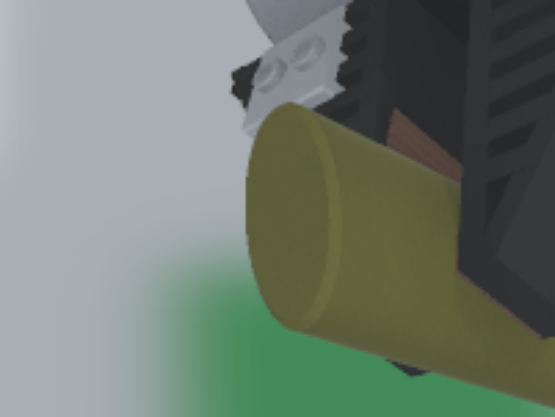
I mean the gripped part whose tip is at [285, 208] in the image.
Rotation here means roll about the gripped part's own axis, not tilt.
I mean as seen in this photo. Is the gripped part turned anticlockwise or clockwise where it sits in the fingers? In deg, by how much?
Anticlockwise, 7°

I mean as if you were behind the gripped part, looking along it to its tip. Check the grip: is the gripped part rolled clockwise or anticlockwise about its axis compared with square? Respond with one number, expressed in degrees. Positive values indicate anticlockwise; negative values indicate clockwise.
-7
